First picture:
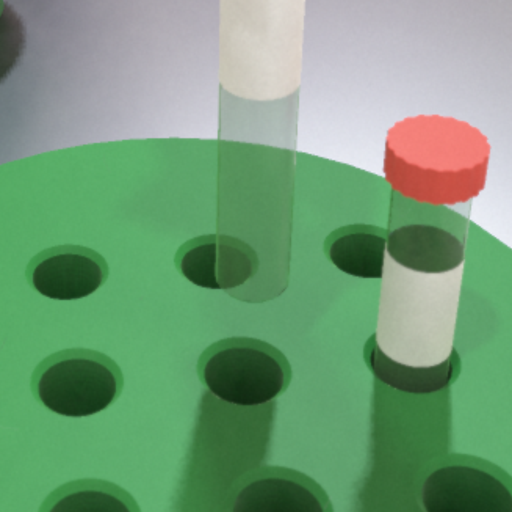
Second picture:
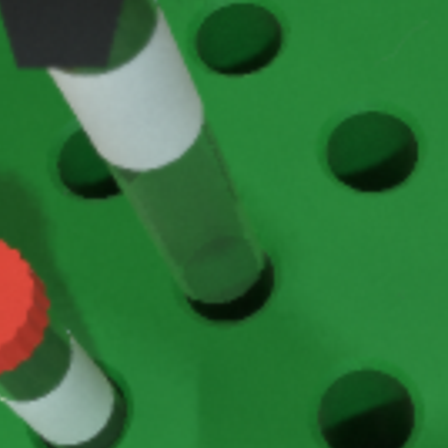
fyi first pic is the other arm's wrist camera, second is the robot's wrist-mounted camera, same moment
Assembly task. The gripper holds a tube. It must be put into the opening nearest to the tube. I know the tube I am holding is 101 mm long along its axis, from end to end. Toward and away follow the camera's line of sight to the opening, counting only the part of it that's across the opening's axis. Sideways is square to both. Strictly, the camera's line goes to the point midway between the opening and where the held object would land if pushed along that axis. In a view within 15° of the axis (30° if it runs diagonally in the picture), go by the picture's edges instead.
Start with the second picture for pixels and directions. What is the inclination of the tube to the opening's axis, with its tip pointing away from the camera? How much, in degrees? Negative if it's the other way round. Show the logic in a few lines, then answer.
If it were straight, the tube would be seen about 25° from end-on
It's seen about 26° from end-on
Its upper end leans 26 - 25 = 1° further from the camera, so its tip points nearer to the camera
=> -1

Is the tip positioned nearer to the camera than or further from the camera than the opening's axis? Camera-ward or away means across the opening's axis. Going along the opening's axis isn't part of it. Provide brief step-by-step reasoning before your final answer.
The second picture: tip at (218, 262), opening at (226, 275)
The first picture: tip at (251, 280), opening at (243, 369)
Let g be the gap along the axis, d the offset away from the second picture's camera, and s the offset to the right in the second picture
s ≈ -0.3 mm
In the second picture it looks 2.5 mm out along the axis: 0.42 g + 0.91 d = 2.5
In the first picture it looks 18.3 mm out along the axis: 0.71 g - 0.7 d + 0.09 s = 18.3
Solving: g = 19.6 mm, d = -6.3 mm
=> Nearer
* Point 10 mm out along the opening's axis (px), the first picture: (244, 334)
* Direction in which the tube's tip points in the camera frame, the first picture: [0.07, 0.86, 0.50]
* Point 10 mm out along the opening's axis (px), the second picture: (215, 253)
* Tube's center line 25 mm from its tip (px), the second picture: (185, 197)
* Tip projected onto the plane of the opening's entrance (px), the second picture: (238, 305)
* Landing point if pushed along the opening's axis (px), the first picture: (249, 349)

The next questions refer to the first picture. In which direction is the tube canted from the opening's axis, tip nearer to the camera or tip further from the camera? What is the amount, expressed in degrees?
0°
